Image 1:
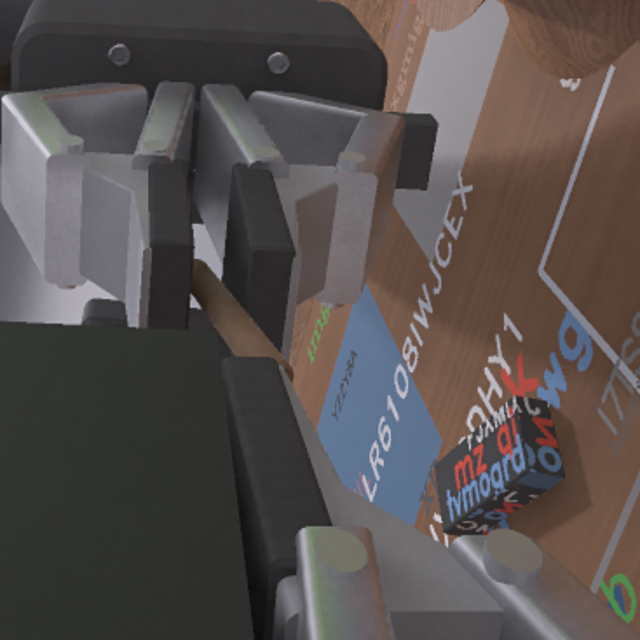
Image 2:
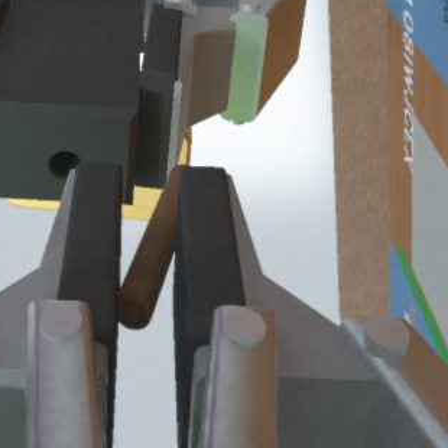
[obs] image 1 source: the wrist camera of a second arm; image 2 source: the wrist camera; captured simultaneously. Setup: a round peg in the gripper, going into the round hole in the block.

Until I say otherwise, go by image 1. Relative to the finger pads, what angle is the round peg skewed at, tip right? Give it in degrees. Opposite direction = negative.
13

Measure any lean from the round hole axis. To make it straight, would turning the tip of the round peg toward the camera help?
No

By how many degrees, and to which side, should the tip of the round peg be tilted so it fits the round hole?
15° to the left

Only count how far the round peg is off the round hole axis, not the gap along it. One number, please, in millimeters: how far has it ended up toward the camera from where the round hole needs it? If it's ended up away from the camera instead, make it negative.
-2 mm

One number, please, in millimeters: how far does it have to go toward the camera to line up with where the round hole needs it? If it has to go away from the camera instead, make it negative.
+2 mm
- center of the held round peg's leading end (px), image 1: (276, 379)
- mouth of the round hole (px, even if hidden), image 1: (118, 377)
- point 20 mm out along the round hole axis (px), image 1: (122, 291)
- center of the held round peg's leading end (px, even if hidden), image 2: (184, 176)
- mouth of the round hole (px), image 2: (65, 165)
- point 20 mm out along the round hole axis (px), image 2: (51, 251)
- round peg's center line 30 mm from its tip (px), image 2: (144, 281)
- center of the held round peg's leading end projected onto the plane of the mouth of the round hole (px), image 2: (184, 171)
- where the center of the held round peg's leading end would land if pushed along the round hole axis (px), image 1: (278, 387)

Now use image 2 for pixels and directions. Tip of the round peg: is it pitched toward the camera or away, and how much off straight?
Away, 10°

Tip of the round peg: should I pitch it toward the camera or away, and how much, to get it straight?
Toward, 10°
